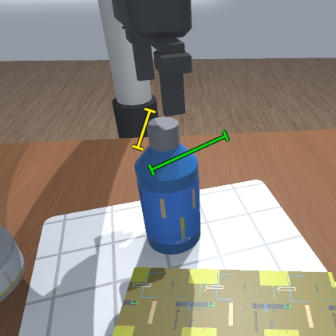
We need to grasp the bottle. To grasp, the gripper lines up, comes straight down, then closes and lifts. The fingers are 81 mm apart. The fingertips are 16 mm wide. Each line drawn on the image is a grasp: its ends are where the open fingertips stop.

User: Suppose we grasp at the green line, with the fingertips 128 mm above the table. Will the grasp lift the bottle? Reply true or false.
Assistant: false
